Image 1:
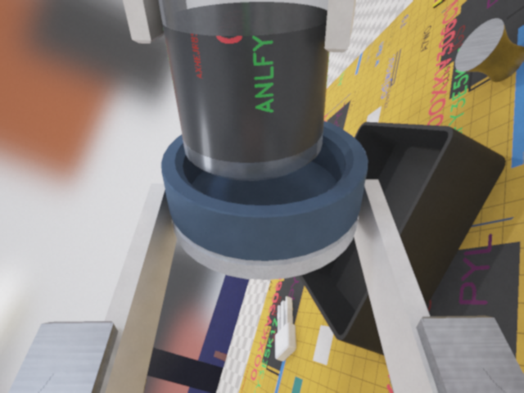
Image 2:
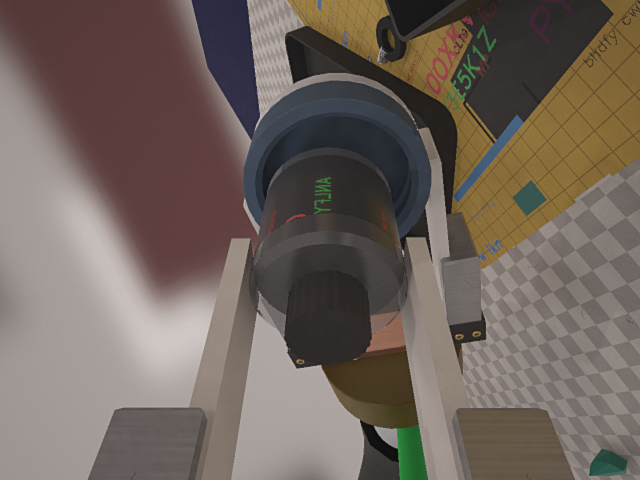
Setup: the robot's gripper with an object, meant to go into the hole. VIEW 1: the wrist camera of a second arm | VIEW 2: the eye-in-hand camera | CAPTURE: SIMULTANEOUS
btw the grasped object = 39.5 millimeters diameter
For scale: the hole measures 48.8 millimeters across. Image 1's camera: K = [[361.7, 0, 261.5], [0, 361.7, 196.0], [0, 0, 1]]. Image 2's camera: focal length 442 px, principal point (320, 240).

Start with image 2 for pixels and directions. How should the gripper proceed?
It's lined up and straight, so push it straight in.

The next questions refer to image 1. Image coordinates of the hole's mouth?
(263, 151)

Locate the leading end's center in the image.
(253, 146)

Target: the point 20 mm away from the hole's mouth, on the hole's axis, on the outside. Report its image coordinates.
(262, 86)

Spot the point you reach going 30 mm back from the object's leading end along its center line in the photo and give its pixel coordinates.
(248, 37)

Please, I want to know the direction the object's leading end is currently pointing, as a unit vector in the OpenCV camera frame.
[0.03, 0.80, 0.60]

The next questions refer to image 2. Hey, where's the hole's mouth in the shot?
(336, 190)

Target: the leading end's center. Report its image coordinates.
(328, 200)

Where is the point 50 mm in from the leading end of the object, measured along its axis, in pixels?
(328, 319)

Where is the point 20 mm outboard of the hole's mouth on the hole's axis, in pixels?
(338, 227)

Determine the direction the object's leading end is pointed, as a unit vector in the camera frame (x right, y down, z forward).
[0.02, -0.63, 0.78]

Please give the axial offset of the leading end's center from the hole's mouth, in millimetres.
2.5 mm

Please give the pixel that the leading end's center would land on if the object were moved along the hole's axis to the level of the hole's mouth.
(328, 196)

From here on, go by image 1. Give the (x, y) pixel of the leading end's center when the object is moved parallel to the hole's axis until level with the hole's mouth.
(253, 154)
